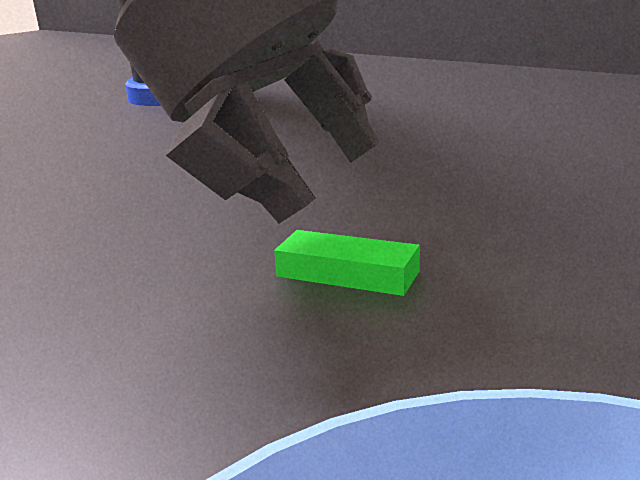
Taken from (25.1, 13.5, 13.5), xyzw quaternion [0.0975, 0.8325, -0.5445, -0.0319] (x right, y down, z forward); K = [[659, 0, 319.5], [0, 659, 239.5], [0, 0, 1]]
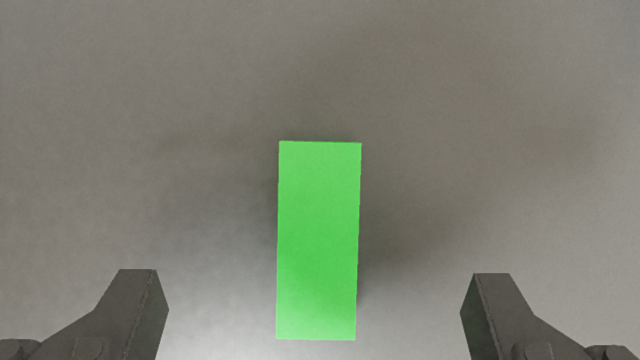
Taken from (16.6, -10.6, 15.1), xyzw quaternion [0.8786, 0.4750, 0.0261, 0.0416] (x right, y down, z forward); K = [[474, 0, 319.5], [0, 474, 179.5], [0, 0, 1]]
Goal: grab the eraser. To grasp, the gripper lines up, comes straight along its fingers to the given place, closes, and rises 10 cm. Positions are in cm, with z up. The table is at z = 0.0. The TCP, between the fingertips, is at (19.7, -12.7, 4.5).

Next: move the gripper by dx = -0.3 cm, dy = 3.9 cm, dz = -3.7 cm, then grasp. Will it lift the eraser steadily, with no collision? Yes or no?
No
